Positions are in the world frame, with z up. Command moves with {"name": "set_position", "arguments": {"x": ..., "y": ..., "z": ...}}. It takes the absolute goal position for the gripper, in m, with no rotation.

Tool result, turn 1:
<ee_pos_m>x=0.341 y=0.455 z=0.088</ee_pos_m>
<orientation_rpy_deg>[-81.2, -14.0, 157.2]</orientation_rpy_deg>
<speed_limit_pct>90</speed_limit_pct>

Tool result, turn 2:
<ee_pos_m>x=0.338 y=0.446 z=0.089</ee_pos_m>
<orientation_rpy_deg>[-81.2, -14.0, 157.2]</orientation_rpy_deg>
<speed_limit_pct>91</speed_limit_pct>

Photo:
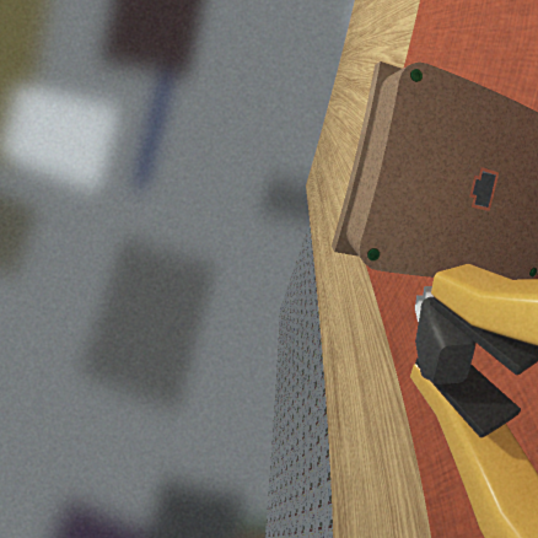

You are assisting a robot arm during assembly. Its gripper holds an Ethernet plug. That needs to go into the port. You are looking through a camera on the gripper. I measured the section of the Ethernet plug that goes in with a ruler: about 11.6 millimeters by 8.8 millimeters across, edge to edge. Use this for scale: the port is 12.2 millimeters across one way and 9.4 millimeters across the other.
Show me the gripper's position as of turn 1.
x=0.341 y=0.455 z=0.088
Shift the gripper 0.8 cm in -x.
{"name": "set_position", "arguments": {"x": 0.330, "y": 0.446, "z": 0.089}}
